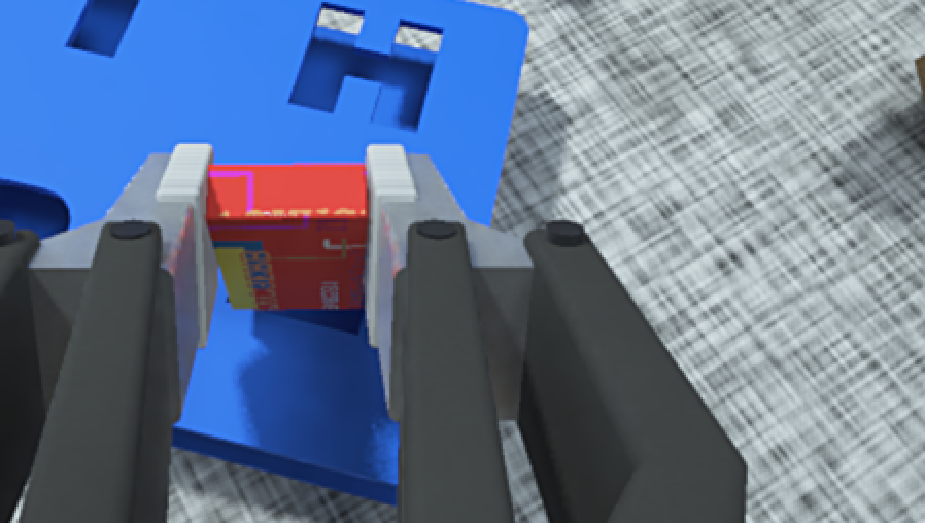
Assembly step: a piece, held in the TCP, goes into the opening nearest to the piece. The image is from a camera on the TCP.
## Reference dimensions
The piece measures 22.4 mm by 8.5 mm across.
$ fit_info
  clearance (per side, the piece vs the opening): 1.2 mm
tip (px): (297, 286)
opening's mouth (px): (299, 291)
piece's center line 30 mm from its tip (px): (289, 212)
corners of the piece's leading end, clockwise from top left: (234, 265), (360, 263), (361, 308), (232, 310)
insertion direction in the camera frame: [-0.03, 0.45, 0.89]
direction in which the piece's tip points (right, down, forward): [-0.02, 0.45, 0.89]
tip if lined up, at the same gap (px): (298, 279)
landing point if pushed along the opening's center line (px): (298, 298)
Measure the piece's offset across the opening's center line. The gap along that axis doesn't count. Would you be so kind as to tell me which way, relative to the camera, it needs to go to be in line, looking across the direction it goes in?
Away from the camera
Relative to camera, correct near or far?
Far
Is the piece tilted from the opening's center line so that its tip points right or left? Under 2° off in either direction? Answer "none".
none
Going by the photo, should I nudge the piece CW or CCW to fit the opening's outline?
Nudge it 16° CW.
